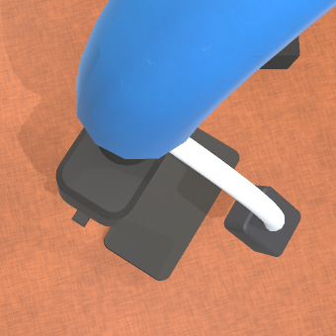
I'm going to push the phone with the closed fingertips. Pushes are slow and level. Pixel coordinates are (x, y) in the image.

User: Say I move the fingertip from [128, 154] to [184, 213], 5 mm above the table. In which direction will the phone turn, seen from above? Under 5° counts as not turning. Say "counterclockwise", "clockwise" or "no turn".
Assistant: no turn
